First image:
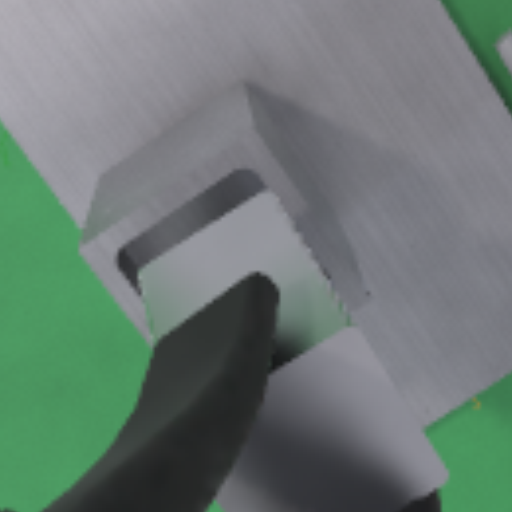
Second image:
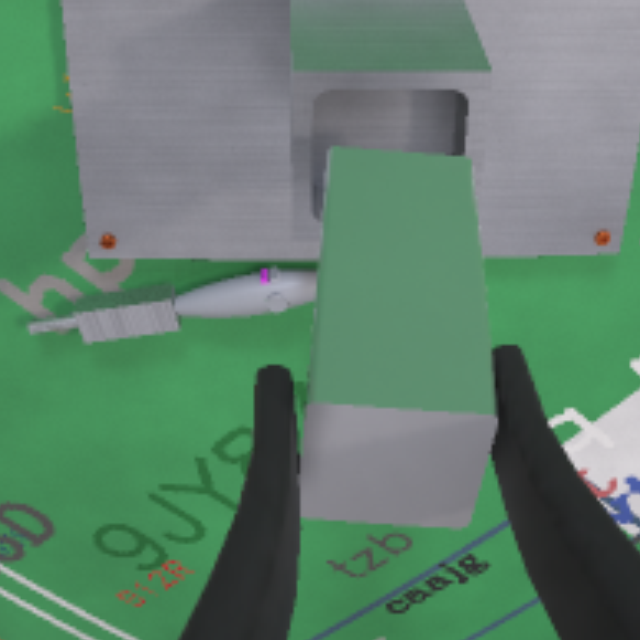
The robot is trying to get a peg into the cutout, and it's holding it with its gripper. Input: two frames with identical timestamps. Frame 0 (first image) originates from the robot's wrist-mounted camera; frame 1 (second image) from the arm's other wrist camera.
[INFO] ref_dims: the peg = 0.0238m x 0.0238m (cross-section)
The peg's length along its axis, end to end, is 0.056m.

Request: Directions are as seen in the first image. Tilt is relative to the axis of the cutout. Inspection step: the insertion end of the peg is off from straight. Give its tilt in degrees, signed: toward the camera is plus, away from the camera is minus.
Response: 2°
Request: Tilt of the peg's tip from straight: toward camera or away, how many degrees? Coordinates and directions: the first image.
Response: Toward, 2°
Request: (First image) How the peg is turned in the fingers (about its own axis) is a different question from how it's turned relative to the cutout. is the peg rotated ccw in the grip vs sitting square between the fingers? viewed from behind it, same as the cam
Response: no
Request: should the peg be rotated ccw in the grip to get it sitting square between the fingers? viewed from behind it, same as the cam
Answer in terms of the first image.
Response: yes
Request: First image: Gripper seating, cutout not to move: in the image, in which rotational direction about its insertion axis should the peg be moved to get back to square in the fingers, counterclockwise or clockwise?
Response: Counterclockwise
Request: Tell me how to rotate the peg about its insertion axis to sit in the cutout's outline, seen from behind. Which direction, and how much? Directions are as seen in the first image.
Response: Counterclockwise, 3 degrees
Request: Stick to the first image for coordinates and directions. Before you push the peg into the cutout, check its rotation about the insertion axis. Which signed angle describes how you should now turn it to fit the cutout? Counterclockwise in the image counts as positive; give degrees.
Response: +3°
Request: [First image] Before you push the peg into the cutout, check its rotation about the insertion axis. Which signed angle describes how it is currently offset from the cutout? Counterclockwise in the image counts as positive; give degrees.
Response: -3°
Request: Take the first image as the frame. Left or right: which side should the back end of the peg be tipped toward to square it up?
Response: Left
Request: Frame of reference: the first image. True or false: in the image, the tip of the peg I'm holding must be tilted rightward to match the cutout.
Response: True
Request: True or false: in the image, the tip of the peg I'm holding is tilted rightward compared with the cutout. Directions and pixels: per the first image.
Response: False
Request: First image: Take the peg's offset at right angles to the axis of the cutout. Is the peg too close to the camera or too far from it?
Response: Too close
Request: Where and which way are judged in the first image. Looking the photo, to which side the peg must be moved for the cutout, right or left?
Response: Left
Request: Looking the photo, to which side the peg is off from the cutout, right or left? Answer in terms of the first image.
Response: Right
